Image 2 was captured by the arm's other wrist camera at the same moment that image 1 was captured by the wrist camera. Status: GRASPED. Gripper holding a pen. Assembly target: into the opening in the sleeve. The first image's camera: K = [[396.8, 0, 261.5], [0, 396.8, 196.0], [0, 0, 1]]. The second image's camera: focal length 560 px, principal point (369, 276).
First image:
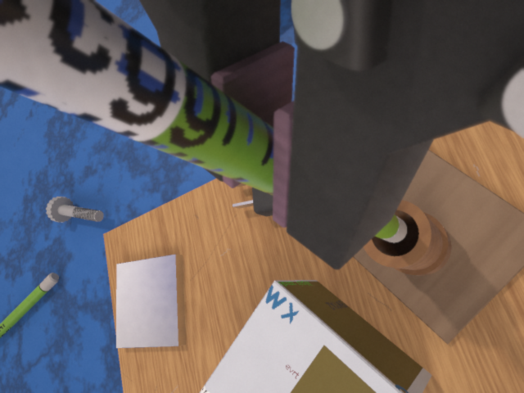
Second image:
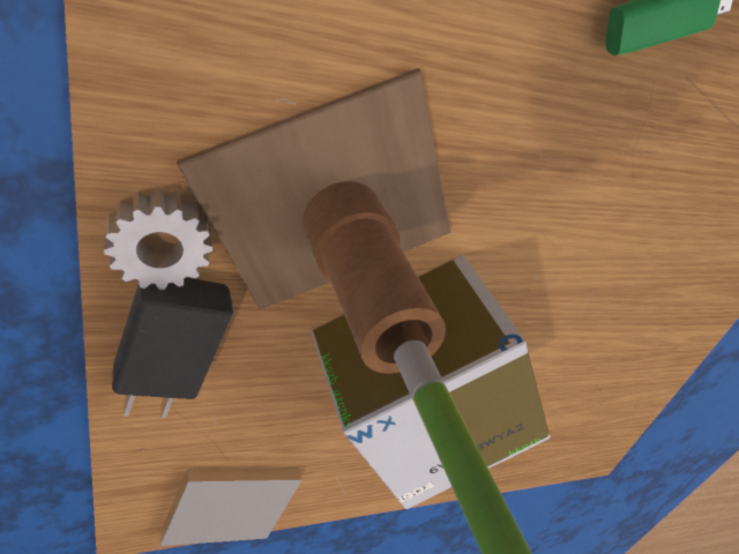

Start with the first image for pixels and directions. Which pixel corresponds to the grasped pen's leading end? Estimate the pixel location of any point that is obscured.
(394, 230)

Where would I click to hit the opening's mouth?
(394, 233)

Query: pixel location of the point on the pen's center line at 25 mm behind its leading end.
(375, 219)

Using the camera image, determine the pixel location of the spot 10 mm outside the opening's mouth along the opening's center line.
(387, 229)

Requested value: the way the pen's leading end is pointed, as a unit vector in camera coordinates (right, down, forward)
[0.49, 0.18, 0.85]

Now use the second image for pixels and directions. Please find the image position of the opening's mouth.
(404, 342)

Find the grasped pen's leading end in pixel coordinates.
(408, 349)

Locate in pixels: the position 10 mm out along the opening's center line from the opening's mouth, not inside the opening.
(418, 372)

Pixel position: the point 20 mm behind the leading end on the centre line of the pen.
(440, 415)

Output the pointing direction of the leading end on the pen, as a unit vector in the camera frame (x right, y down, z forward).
[-0.29, -0.62, 0.73]

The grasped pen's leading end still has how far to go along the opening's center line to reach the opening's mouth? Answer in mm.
3.3 mm

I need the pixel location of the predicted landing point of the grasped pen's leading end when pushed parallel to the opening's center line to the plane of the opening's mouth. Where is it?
(403, 339)

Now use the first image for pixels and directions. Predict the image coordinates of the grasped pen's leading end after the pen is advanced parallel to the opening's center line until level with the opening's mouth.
(396, 231)

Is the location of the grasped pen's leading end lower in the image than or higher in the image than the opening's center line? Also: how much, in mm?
higher, 0.5 mm

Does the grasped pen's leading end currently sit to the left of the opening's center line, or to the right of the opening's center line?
right

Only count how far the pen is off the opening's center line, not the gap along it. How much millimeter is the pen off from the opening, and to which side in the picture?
0.7 mm to the right

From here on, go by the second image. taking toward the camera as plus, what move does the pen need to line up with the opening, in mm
-0.8 mm

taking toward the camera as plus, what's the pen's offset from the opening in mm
+0.8 mm
